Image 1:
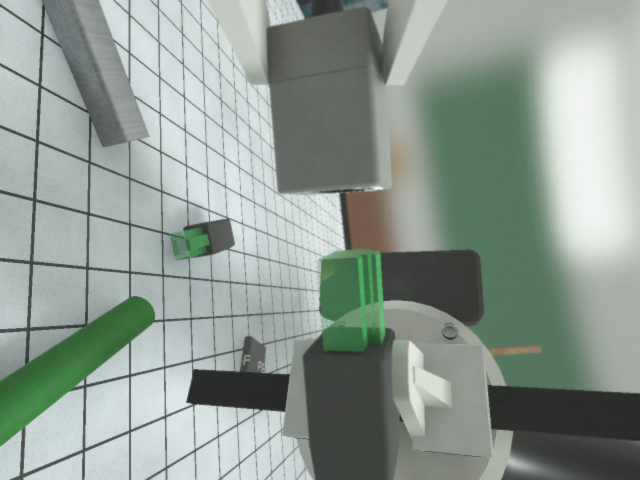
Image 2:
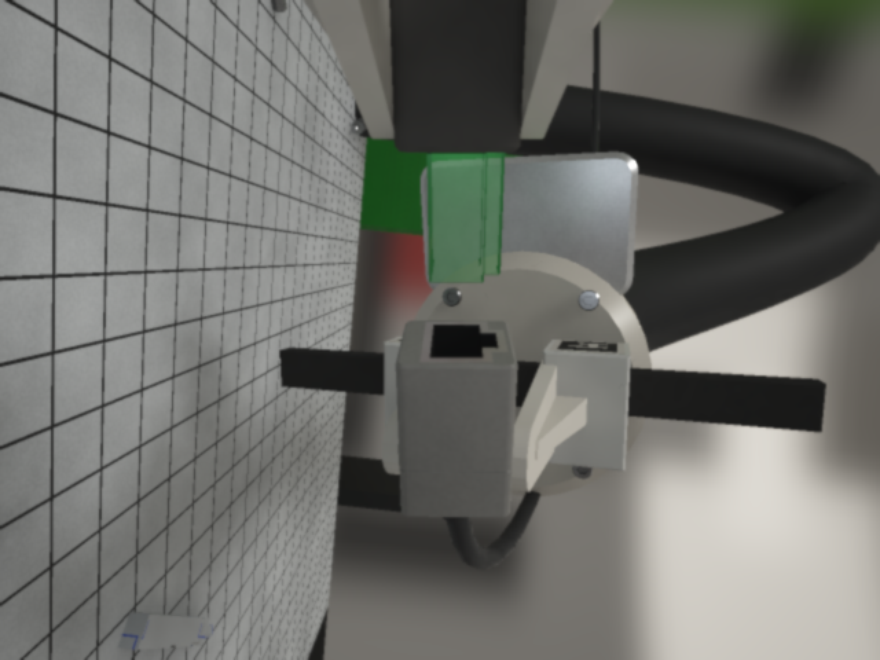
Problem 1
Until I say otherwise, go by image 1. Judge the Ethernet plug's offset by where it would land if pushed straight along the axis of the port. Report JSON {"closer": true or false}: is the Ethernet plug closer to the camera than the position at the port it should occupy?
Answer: {"closer": false}
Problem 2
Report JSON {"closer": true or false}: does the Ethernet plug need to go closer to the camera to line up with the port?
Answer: {"closer": true}
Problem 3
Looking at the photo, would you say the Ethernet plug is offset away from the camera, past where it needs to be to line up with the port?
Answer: Yes
